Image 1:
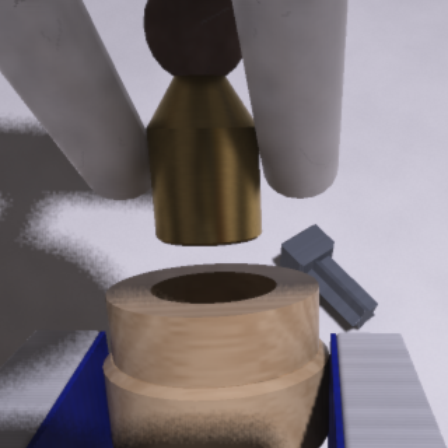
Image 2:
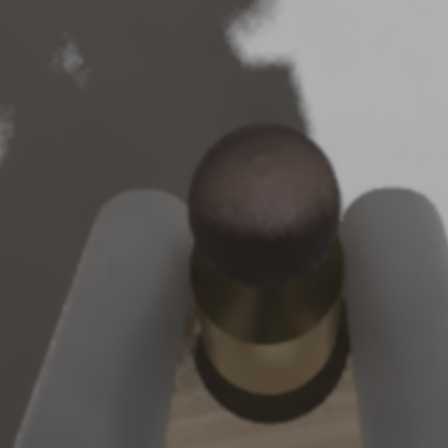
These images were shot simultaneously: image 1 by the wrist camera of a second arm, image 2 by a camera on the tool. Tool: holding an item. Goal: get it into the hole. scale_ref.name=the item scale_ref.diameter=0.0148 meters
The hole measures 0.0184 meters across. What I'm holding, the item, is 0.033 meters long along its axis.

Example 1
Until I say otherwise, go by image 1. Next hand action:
It's lined up and straight, so guide it straight in.
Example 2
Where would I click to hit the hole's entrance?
(214, 286)
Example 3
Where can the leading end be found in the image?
(209, 237)
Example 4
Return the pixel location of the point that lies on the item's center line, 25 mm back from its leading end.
(197, 43)
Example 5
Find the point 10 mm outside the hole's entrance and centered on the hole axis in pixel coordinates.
(210, 217)
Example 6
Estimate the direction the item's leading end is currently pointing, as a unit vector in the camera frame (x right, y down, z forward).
[0.01, 0.95, 0.33]
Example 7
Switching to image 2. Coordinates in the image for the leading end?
(269, 317)
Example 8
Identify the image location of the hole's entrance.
(271, 331)
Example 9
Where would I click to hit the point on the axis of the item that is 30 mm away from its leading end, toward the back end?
(263, 185)
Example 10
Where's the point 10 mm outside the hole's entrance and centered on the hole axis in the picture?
(269, 297)
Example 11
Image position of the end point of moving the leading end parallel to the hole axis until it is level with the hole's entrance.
(270, 341)
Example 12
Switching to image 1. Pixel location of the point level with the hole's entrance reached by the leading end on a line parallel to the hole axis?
(212, 288)
